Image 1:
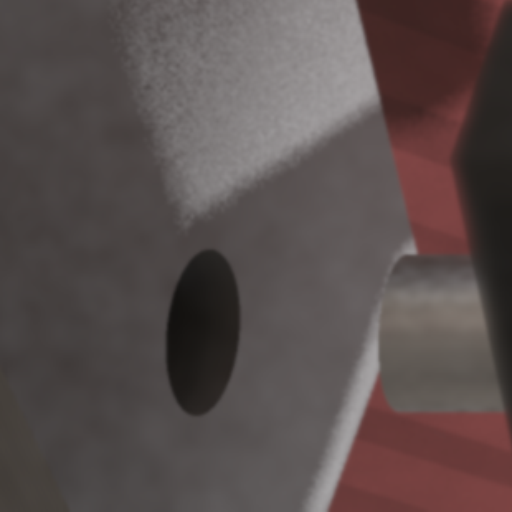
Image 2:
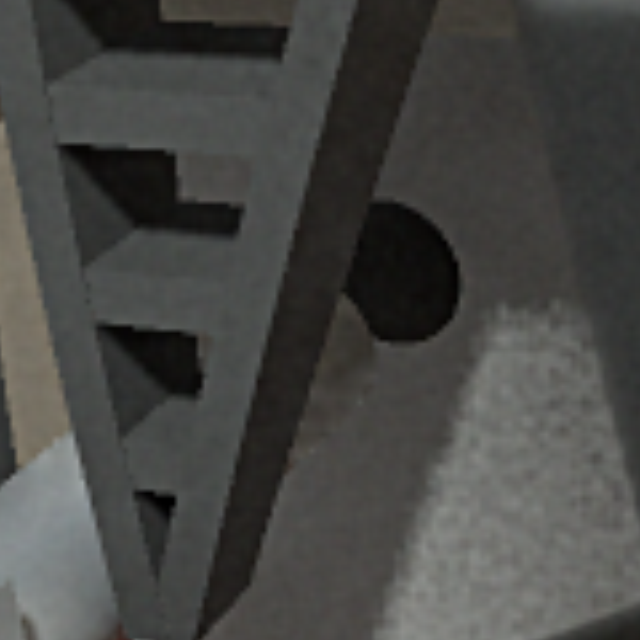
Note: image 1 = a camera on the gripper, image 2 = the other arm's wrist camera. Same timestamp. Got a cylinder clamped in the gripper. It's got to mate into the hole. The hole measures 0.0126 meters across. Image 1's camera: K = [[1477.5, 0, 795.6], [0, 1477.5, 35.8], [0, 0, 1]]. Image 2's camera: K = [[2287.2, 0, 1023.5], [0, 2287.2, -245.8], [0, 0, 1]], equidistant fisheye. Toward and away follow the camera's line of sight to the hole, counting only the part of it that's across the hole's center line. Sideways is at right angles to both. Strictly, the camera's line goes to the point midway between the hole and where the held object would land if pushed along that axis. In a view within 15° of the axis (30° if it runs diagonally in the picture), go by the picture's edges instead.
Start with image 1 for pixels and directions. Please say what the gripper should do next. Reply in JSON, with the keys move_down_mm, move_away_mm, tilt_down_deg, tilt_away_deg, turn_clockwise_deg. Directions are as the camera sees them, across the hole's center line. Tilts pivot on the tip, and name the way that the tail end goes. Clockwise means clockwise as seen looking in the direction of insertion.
{"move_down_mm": 0.0, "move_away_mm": 0.0, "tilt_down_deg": 0, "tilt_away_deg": 0, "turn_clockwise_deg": 0}
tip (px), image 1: (404, 332)
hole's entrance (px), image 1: (205, 331)
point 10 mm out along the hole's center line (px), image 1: (332, 332)
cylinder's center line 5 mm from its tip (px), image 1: (468, 332)
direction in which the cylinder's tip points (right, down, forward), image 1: [-1.00, 0.01, 0.06]
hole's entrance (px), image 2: (389, 272)
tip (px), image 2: (305, 346)
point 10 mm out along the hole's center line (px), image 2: (336, 318)
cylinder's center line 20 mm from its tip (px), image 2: (177, 458)
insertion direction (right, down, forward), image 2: [0.16, -0.15, 0.98]
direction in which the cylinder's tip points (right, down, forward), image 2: [0.16, -0.15, 0.98]
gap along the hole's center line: 15.6 mm
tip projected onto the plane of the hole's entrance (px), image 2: (389, 272)
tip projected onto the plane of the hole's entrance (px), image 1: (205, 331)
